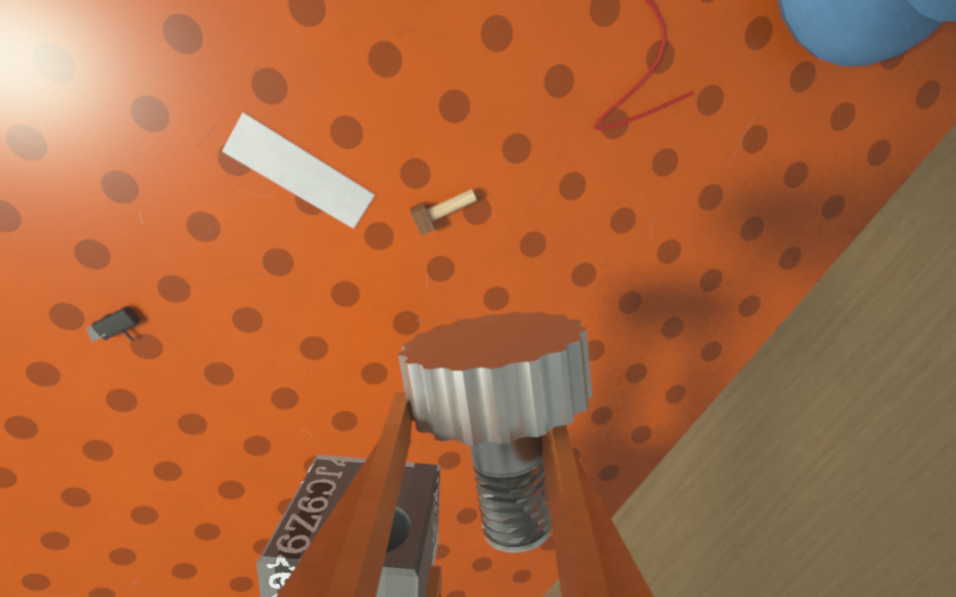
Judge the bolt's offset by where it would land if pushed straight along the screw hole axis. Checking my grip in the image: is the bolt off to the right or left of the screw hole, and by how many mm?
Right, 33 mm

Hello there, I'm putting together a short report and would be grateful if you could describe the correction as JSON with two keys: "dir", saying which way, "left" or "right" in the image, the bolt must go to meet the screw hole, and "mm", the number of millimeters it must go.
{"dir": "left", "mm": 33}

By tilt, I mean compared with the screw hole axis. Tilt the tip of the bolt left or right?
Left

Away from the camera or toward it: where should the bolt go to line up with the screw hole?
Away from it

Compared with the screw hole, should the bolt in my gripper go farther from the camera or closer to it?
It should go farther from the camera.

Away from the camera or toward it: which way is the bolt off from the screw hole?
toward

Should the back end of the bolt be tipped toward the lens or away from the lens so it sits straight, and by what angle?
Toward the lens, 9°
